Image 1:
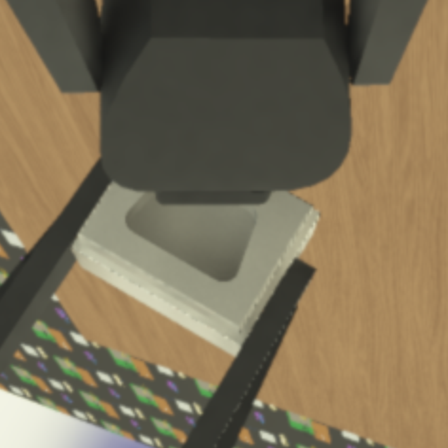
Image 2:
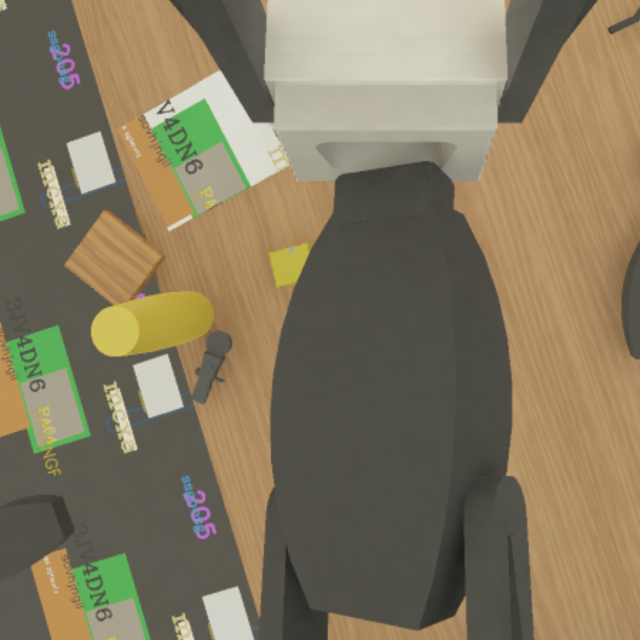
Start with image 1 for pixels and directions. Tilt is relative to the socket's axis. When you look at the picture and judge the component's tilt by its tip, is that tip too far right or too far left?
The tip is too far left.

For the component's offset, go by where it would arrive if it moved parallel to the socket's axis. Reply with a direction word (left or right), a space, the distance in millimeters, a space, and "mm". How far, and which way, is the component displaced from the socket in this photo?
right 2.8 mm

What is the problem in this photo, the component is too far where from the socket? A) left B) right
B

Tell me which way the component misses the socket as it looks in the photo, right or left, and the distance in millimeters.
Right, 2.8 millimeters

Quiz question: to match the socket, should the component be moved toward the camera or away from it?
Toward it

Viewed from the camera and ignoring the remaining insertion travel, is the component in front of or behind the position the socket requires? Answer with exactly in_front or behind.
behind

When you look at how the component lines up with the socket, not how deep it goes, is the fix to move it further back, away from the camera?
No

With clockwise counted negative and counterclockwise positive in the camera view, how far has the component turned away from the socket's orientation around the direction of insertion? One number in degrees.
+32°

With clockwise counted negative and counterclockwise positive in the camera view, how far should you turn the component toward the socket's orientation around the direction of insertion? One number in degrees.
-32°

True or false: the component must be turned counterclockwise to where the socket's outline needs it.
False
